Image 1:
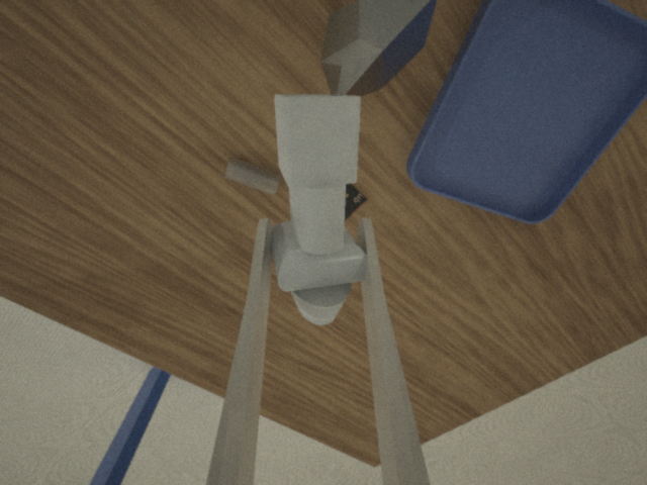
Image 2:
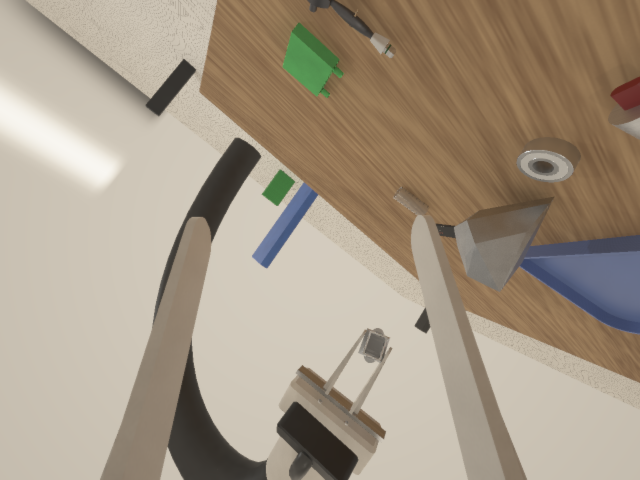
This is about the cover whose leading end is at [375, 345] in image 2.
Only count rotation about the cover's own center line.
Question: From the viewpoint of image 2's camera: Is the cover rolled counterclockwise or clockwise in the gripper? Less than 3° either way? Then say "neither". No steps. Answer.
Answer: counterclockwise

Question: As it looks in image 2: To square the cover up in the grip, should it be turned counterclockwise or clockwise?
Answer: clockwise
